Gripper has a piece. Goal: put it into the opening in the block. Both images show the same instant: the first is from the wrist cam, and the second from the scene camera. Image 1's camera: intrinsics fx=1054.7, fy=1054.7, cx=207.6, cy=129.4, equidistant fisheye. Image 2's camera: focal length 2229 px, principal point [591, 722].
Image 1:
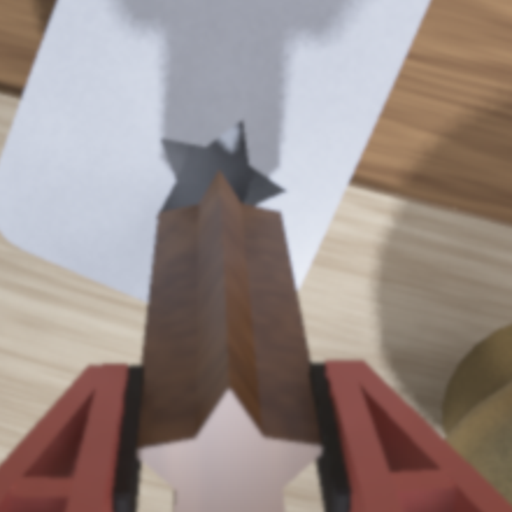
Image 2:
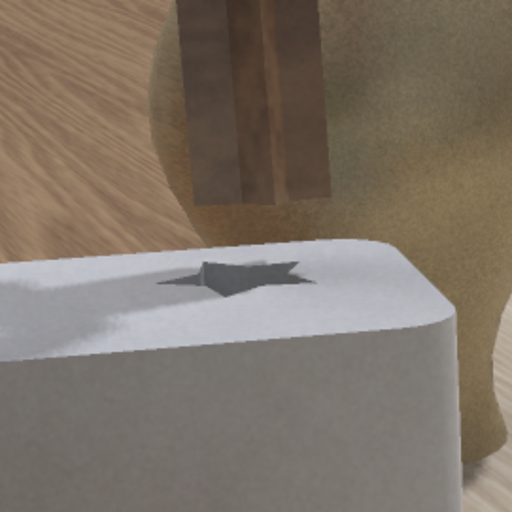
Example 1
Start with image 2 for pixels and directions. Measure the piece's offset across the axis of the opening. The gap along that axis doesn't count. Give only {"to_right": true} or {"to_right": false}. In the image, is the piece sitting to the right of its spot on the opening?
{"to_right": true}
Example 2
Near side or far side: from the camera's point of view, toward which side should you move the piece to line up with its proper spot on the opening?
Near side
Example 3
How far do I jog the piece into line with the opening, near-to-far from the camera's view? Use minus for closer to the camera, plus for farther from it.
-2.8 mm
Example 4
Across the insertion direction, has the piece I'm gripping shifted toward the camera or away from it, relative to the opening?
It has shifted away from the camera.
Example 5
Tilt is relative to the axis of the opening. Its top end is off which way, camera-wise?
Away from the camera.
